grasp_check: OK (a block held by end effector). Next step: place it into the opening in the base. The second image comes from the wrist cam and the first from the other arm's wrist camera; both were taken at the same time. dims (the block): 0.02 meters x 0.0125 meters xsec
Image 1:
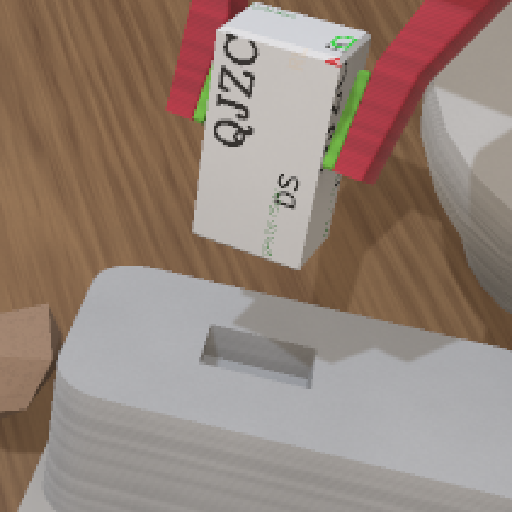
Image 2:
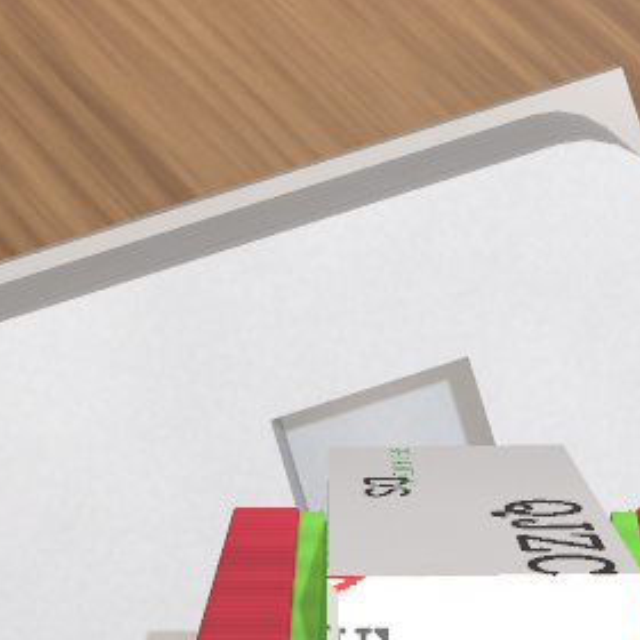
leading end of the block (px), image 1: (259, 237)
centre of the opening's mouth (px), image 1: (259, 355)
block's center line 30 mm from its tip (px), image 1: (287, 72)
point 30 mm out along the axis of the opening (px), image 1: (297, 214)
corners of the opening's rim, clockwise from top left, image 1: (210, 324), (317, 349), (310, 389), (199, 362)
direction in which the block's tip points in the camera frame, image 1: [-0.05, 0.73, 0.69]
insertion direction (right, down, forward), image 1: [-0.12, 0.75, 0.66]
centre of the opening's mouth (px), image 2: (389, 453)
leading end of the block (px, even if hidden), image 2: (445, 521)
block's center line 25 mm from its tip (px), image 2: (471, 621)
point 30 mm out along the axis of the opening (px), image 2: (386, 567)
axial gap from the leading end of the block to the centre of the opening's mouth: 24 mm
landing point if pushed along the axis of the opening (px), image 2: (438, 436)
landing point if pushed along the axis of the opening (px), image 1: (232, 349)
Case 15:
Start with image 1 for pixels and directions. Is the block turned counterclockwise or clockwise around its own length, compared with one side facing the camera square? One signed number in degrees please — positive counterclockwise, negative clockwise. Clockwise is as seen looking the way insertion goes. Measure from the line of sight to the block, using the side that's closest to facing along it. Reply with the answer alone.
-20
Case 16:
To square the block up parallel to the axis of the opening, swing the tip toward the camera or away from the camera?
toward
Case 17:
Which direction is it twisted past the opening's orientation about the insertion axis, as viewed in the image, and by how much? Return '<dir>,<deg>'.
clockwise,17
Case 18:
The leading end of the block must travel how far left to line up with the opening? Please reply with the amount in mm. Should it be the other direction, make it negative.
-5
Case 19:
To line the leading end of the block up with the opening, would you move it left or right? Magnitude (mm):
right, 5 mm
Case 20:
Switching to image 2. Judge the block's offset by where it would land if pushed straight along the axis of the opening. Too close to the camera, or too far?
Too close.
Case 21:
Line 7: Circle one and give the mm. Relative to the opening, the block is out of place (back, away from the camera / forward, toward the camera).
Forward, toward the camera, 1 mm
